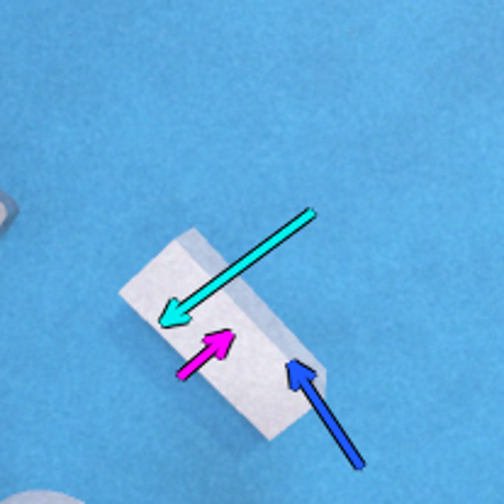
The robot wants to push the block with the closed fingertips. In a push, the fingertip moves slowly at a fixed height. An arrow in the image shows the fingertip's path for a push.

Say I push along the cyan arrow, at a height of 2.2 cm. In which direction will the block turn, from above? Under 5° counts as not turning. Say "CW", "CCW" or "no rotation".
CCW
